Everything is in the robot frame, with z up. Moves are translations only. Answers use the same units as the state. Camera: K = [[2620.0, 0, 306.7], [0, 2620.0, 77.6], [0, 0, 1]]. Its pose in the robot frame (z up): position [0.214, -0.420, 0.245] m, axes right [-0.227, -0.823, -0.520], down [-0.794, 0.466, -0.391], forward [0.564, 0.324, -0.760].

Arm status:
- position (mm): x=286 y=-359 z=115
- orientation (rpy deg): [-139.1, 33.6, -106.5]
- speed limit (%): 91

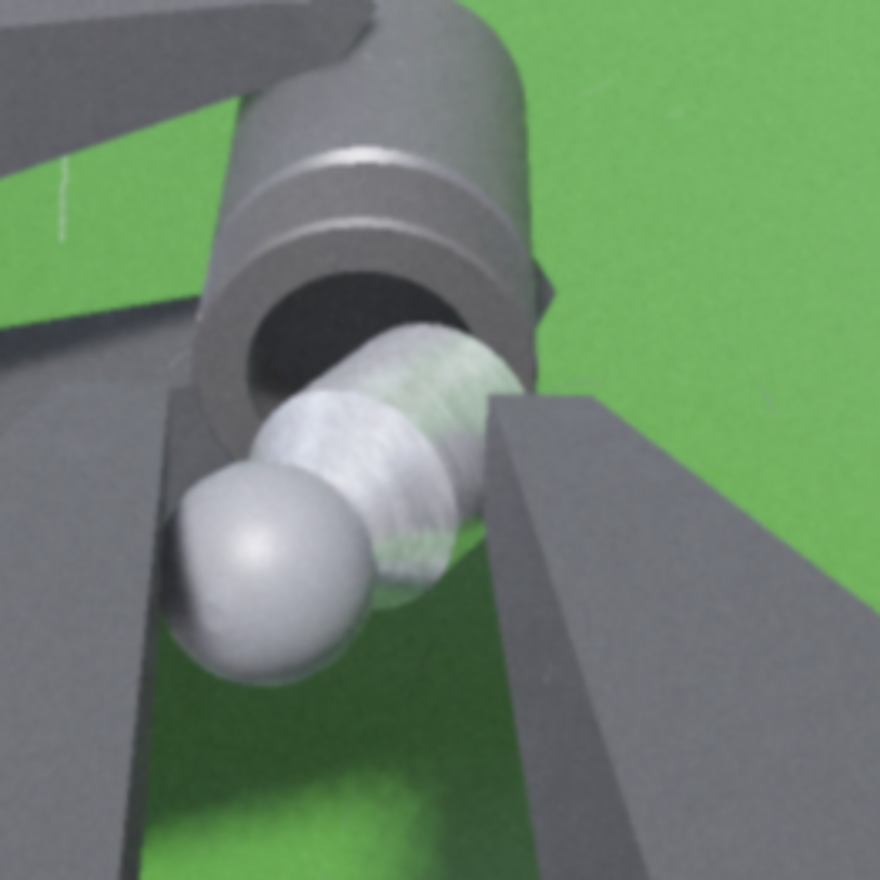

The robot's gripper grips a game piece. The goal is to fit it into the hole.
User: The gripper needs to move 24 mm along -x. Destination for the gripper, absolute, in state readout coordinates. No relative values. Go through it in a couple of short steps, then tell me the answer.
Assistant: Now at x=286 y=-359 z=115
Move by x=-24 y=0 z=0
x: 286 - 24 = 262
y: -359 + 0 = -359
z: 115 + 0 = 115
Answer: x=262 y=-359 z=115

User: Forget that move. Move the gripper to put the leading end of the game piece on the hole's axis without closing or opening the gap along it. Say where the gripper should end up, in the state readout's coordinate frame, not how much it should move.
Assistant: x=288 y=-355 z=118
